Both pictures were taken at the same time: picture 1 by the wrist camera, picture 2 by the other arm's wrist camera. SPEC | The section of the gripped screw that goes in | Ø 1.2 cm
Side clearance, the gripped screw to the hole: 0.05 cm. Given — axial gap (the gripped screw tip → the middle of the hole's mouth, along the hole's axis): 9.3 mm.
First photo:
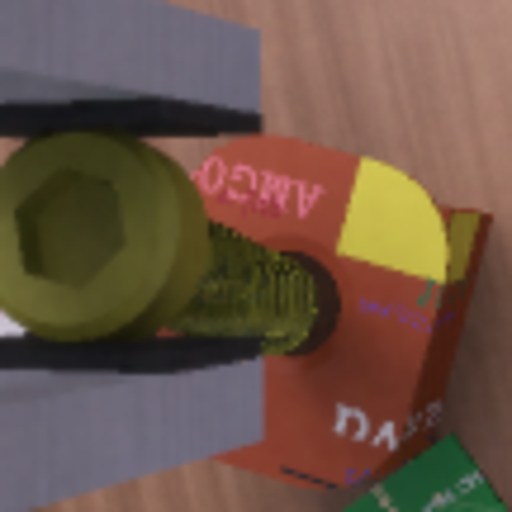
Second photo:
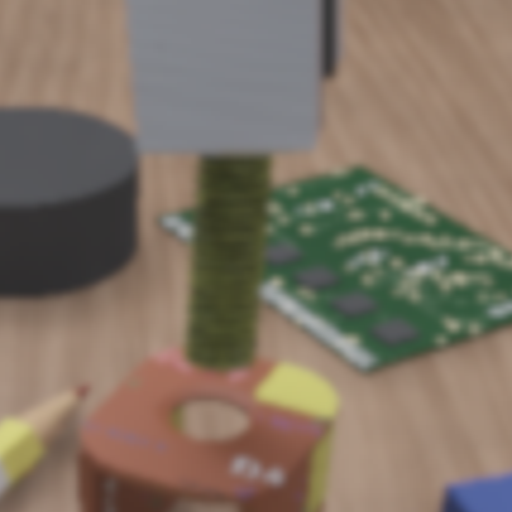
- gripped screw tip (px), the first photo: [270, 306]
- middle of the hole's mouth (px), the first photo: [287, 304]
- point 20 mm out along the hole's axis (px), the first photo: [229, 312]
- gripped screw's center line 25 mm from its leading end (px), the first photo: [189, 274]
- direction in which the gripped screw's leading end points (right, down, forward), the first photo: [0.25, 0.15, 0.96]
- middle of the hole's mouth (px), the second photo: [209, 412]
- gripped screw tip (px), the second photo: [219, 360]
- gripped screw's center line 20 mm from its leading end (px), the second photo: [229, 230]
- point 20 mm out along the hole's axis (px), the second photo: [215, 297]
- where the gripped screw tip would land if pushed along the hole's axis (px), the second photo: [216, 412]
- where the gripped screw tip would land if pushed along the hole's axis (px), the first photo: [295, 302]

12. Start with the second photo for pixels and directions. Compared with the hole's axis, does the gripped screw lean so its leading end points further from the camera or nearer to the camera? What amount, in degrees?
nearer, 10°

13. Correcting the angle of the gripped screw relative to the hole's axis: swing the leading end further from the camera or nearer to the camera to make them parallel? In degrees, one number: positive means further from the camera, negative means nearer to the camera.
10

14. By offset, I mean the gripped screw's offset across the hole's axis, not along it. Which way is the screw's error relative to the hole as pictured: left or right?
Right

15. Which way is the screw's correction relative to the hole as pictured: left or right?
Left

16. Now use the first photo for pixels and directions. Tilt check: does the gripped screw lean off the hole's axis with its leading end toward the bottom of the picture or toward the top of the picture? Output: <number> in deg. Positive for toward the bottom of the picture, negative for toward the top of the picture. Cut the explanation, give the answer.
10
